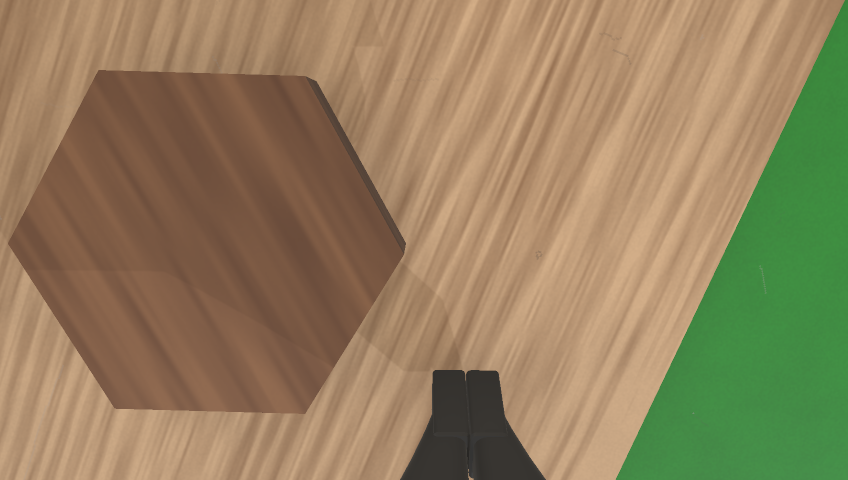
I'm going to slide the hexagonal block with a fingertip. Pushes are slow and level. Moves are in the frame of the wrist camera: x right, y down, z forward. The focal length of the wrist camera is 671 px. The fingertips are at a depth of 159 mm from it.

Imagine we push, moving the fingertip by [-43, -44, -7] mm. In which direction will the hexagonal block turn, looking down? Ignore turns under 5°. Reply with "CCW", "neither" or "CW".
CCW
